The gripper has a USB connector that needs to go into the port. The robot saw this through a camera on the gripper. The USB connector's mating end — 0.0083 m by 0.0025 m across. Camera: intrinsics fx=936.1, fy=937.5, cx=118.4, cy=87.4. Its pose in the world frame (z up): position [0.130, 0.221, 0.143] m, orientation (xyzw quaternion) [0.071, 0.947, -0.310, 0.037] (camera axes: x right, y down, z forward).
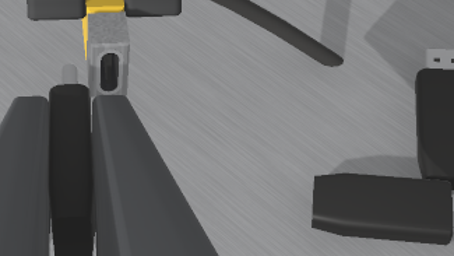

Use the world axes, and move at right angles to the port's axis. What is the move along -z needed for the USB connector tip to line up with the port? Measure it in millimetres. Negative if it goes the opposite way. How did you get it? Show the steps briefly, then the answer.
Move right ≈ 6.6 mm, along [-1.00, 0.01, -0.08]
Move farther from the camera ≈ -1.0 mm, along [0.08, 0.15, -0.99]
z: 6.6 × -0.08 + -1.0 × -0.99 = 0.5 mm
Answer: -0.5

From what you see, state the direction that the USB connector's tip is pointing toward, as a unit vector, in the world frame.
[-0.04, -0.98, -0.21]

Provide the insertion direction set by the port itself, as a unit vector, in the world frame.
[0.00, -0.99, -0.15]

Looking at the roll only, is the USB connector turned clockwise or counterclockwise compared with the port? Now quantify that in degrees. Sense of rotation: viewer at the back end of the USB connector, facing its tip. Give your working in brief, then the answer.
Across its tip, its midline runs from [62, 82] to [77, 81]
Matched to the port, that would run from [62, 82] to [77, 82]
So it's rolled about 2° counterclockwise
Answer: 2° counterclockwise

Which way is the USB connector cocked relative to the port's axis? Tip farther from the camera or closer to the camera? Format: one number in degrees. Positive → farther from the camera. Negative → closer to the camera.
3

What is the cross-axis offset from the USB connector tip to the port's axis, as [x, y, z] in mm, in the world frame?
[-6.6, -0.1, 0.5]

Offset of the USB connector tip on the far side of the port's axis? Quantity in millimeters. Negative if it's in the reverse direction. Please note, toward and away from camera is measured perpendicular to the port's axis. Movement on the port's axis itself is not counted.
1.0

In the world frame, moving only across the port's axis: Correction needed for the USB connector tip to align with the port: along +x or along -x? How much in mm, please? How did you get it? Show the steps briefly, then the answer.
Move right ≈ 6.6 mm, along [-1.00, 0.01, -0.08]
Move farther from the camera ≈ -1.0 mm, along [0.08, 0.15, -0.99]
x: 6.6 × -1.0 + -1.0 × 0.08 = -6.7 mm
Answer: 6.7 mm -x

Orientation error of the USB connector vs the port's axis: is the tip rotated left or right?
Right

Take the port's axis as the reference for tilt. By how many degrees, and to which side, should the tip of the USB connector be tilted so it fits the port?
2° to the left
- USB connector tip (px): [70, 82]
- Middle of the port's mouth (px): [109, 72]
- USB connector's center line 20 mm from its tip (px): [71, 170]
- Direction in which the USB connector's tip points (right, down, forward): [-0.05, -0.66, 0.75]

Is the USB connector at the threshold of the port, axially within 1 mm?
Yes
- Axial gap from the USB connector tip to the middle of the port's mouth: 0.3 mm
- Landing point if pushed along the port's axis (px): [70, 80]
